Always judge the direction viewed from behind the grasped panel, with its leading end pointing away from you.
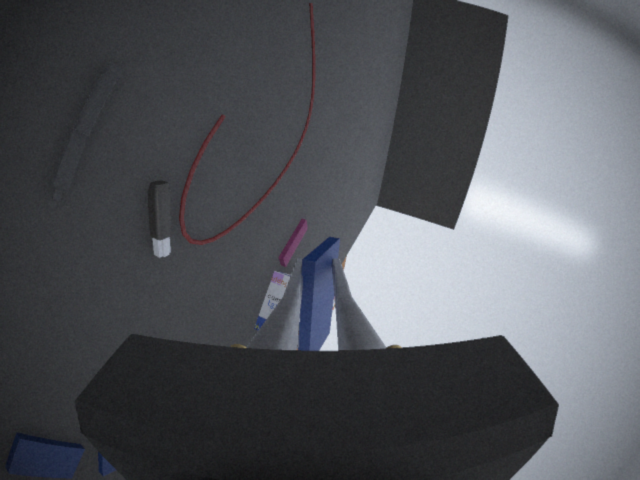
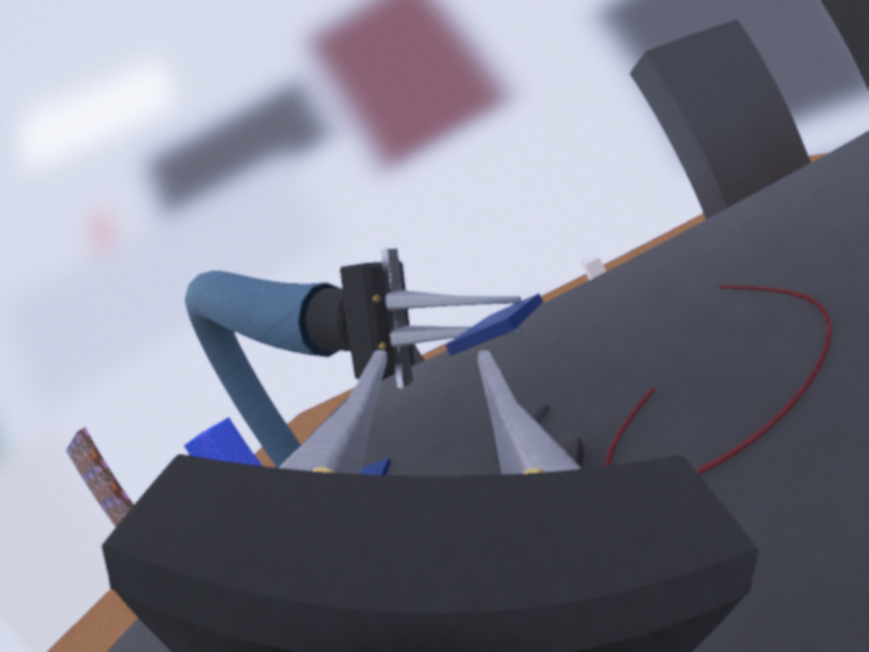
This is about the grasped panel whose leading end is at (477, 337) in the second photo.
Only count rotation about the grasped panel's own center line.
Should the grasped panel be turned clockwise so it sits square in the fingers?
no
